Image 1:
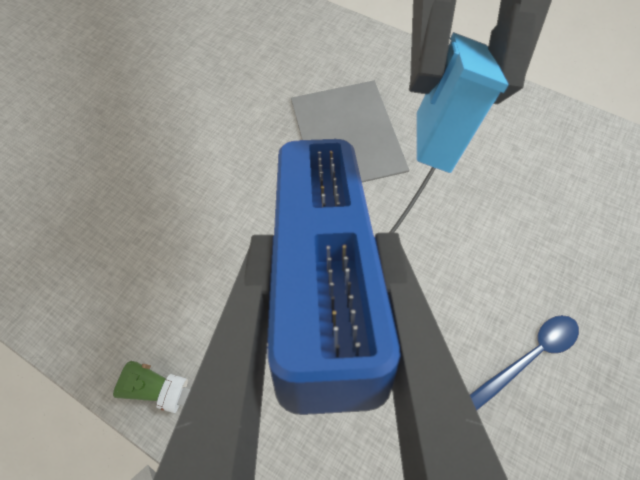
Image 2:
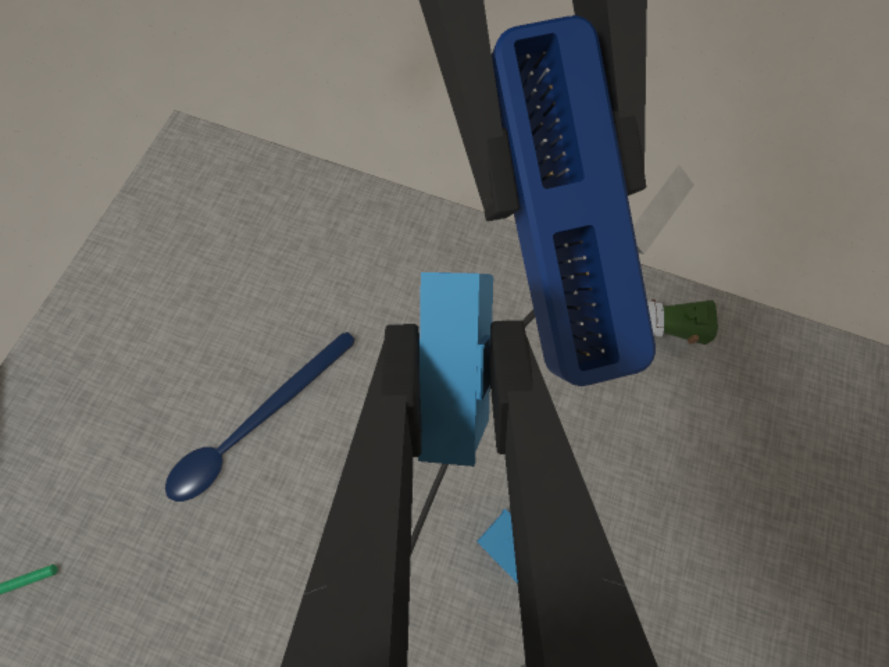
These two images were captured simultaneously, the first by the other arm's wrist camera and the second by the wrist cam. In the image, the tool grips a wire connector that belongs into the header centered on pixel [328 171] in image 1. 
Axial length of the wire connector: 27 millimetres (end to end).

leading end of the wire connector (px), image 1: [431, 140]
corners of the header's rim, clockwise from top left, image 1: [308, 143], [340, 142], [351, 206], [312, 208]
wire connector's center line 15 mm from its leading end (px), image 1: [455, 95]
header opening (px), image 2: [586, 298]
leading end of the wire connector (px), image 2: [469, 348]
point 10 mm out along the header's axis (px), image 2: [601, 299]
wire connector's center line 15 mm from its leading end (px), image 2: [458, 359]
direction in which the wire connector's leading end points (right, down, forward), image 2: [0.20, -0.13, 0.97]
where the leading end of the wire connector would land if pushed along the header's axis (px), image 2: [465, 345]
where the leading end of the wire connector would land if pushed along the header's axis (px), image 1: [428, 159]
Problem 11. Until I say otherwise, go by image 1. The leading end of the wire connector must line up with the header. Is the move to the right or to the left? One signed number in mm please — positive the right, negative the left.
-32
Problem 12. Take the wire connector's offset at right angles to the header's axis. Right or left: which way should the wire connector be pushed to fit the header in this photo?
It should be pushed to the left.
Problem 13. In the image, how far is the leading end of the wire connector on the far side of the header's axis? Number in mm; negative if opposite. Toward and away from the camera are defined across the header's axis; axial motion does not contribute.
12
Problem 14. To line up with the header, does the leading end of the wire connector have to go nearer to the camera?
yes
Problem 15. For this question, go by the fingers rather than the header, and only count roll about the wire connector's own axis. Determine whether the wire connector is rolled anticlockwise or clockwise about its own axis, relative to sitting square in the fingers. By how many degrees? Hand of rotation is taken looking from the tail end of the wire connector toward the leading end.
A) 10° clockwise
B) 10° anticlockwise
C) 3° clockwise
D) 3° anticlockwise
C
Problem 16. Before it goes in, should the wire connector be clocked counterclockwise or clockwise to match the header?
counterclockwise
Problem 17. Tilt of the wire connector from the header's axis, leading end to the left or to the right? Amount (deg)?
17° left
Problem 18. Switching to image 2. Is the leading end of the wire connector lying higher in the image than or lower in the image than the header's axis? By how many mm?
12 mm lower
